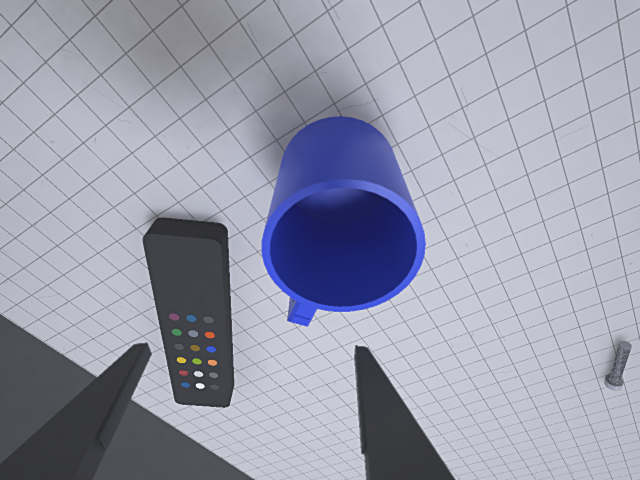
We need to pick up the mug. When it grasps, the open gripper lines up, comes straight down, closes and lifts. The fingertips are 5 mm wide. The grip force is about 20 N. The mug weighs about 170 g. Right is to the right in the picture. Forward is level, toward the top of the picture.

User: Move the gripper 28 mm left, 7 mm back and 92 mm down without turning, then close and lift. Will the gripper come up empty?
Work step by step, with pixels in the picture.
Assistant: Open fingertips: (168, 212) and (287, 213)
Their height above the table: 40 mm
Way in: clear.
The fingers overlap it by 39 mm from their tips.
Width at the pads: 3 mm
Once gripped, the pads press on it head-on.
Weight: about 170 g
Center of mass: (335, 212), 30 mm horizontally from the middle of where it's gripped
The pads can hold that.
Answer: No.

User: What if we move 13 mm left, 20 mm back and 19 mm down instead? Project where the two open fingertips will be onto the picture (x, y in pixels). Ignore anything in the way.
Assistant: (149, 341) and (313, 344)

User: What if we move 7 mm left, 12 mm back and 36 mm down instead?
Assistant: (176, 295) and (330, 297)
